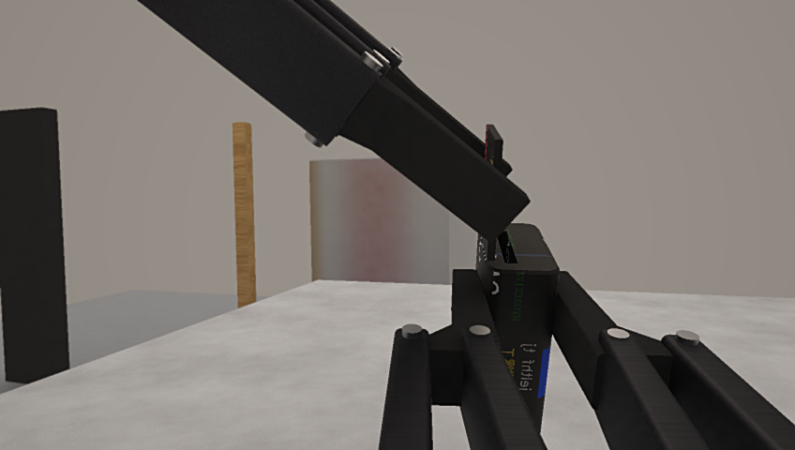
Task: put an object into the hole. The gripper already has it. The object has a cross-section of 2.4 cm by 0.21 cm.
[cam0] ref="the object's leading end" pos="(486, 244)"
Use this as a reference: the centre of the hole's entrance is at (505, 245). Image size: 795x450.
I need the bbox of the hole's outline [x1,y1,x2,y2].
[495, 230, 517, 263]

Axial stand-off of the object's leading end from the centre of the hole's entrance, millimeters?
2.7 mm

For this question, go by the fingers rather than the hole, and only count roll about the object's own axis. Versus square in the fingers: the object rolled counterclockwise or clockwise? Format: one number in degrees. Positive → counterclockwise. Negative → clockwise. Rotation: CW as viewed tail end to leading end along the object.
0

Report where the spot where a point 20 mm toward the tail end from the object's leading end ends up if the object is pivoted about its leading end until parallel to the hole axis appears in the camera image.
(491, 175)

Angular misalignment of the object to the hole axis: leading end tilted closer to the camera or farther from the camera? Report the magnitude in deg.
0 degrees

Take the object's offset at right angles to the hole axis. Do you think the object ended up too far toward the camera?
Yes

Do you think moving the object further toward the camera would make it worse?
Yes

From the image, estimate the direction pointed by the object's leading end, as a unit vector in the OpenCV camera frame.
[0.00, 0.94, 0.34]

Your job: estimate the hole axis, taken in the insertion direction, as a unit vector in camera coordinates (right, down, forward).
[0.00, 0.94, 0.34]

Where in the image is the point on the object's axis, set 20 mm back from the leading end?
(491, 175)

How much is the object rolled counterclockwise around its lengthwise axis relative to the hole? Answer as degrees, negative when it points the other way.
0

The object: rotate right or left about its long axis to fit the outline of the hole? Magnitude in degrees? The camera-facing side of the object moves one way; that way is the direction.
0 degrees

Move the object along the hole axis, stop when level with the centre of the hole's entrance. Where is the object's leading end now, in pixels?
(486, 252)

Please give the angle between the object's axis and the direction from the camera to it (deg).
69

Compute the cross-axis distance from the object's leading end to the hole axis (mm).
8.5
